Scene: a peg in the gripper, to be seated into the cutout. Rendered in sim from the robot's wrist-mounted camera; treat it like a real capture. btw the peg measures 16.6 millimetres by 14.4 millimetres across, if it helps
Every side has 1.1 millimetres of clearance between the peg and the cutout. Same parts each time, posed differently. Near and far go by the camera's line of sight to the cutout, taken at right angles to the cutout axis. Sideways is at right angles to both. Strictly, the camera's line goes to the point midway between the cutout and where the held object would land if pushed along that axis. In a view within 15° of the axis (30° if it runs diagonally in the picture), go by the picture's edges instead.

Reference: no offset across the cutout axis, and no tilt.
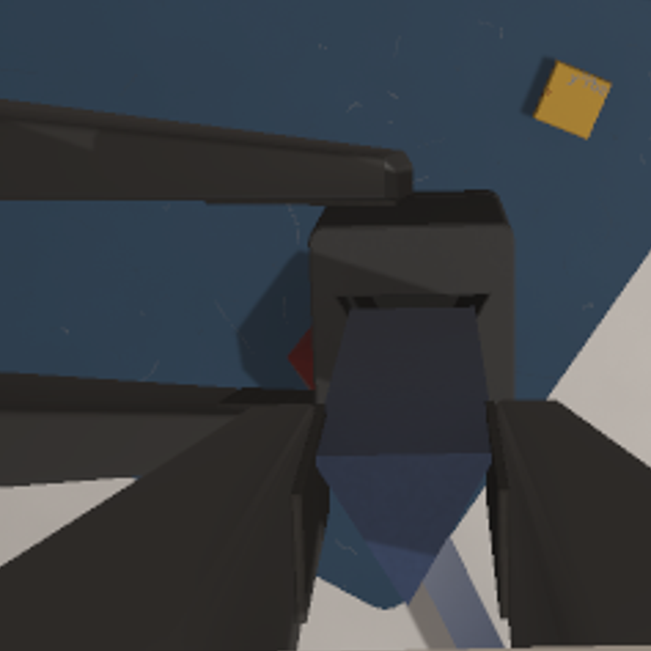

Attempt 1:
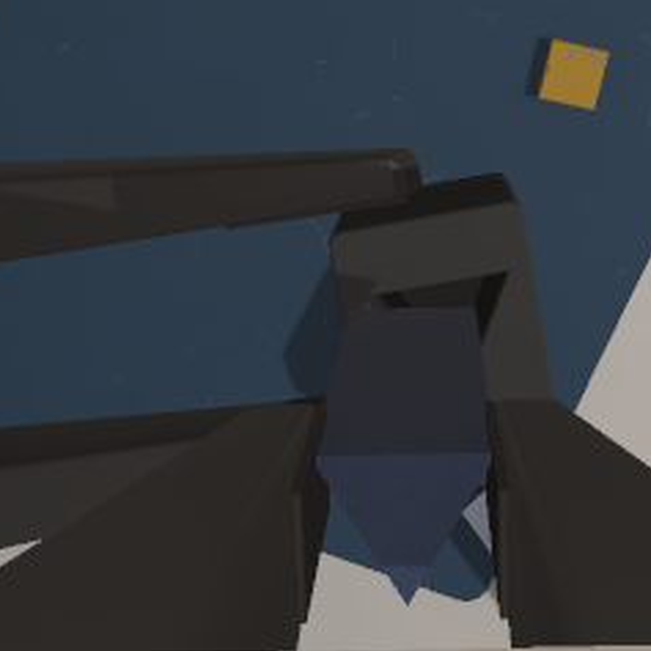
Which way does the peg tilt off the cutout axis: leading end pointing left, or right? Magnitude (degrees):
0.0°
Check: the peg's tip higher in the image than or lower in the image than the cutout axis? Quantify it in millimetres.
0.4 mm lower
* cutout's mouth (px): [443, 325]
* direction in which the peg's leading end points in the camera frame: [-0.02, -0.25, 0.97]

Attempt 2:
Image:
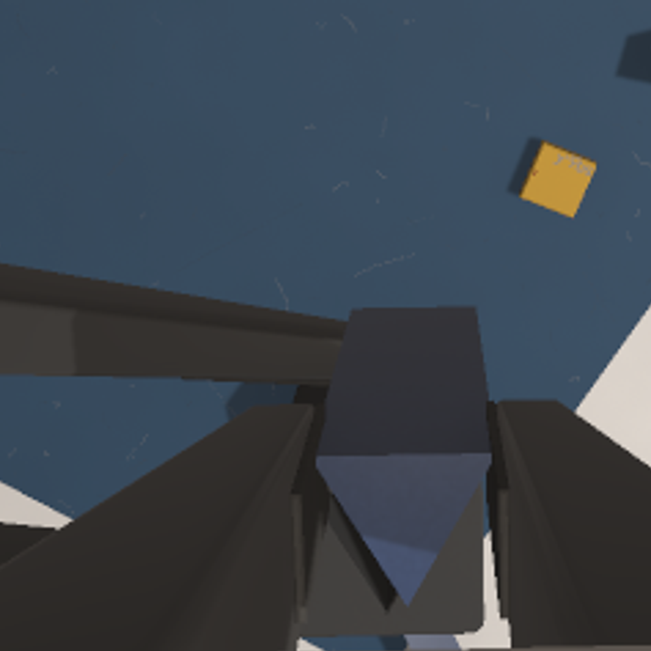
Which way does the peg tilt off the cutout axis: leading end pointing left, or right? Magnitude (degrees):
0.2° right
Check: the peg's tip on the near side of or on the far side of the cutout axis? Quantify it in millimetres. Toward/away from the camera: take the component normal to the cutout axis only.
27.2 mm to the near side
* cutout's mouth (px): [383, 532]
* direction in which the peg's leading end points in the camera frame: [-0.02, -0.25, 0.97]

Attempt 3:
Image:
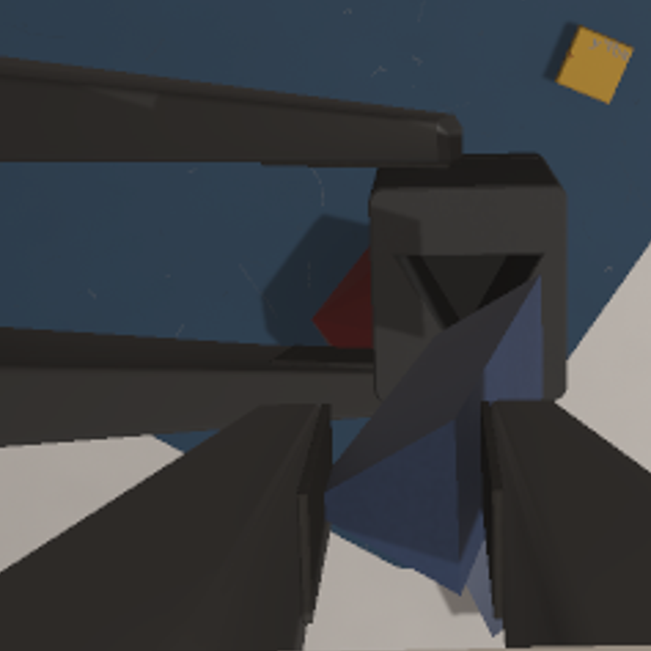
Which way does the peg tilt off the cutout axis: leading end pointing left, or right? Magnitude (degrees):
10.0° right
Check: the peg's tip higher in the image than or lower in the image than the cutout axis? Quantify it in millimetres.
2.8 mm lower
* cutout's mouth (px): [469, 297]
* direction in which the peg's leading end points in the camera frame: [0.16, -0.27, 0.95]

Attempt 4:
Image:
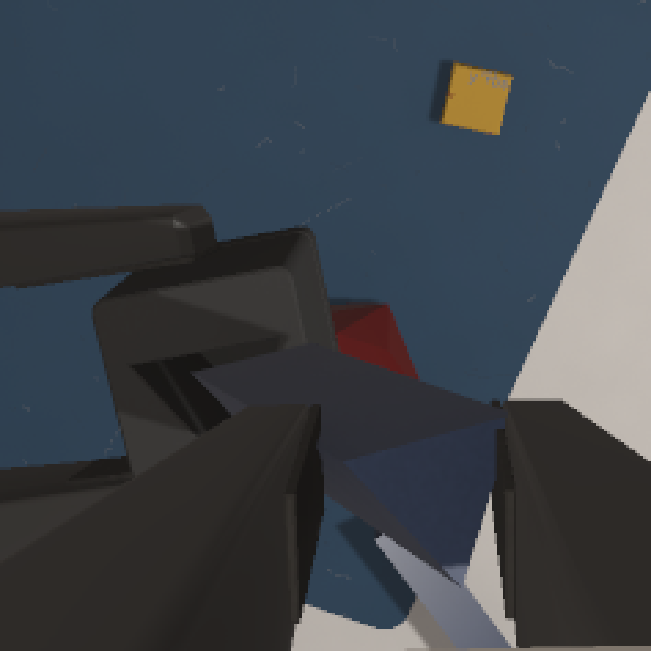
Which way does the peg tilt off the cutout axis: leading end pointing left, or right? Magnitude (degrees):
13.9° left
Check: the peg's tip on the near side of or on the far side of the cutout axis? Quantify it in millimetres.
4.6 mm to the near side
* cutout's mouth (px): [213, 393]
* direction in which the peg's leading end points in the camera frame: [-0.34, -0.14, 0.93]

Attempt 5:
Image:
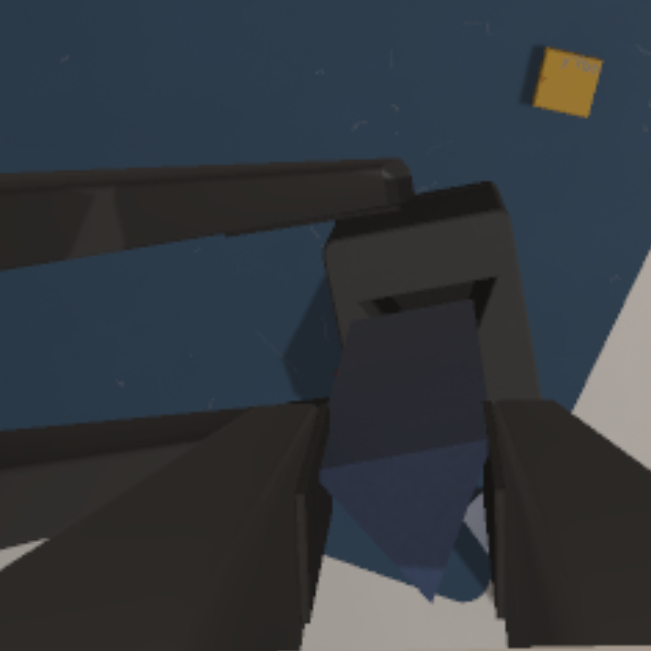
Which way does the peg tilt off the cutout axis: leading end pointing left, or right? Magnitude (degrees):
0.0°
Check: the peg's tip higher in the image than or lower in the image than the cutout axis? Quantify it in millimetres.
1.5 mm higher
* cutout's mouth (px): [433, 329]
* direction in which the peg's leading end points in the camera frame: [-0.02, -0.25, 0.97]
